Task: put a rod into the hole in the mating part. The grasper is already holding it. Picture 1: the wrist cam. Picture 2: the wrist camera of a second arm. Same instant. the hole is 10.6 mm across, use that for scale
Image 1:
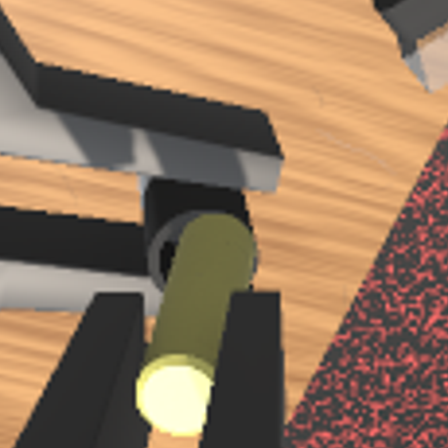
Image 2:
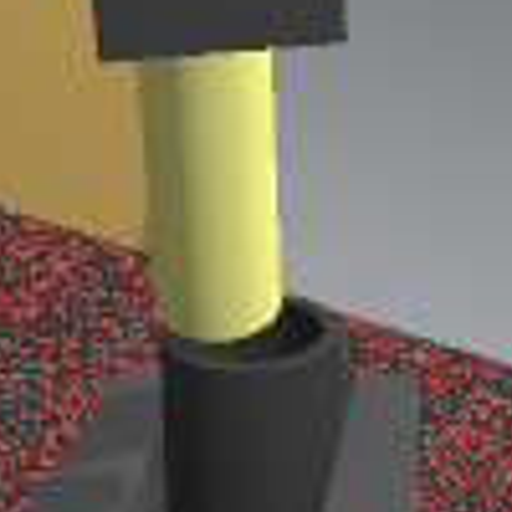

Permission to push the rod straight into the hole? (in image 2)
No. Tilt the rod's rear end 11° away from the camera, pivoting on its tip. Shift the rod 0.2 cm right and 0.2 cm towards the camera. Then guide it straight in.
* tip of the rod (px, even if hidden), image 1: (217, 245)
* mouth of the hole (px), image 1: (203, 259)
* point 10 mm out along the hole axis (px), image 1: (211, 299)
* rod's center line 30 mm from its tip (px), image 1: (187, 368)
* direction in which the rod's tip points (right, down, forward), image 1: [0.03, -0.37, 0.93]
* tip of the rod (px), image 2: (219, 311)
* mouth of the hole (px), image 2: (250, 329)
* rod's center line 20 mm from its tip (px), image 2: (204, 72)
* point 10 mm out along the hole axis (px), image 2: (247, 201)
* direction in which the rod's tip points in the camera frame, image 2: [-0.03, 0.82, 0.57]
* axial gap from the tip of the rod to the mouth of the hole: 0.1 cm
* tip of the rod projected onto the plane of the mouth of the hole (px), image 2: (219, 321)
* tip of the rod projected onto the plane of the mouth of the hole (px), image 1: (217, 242)
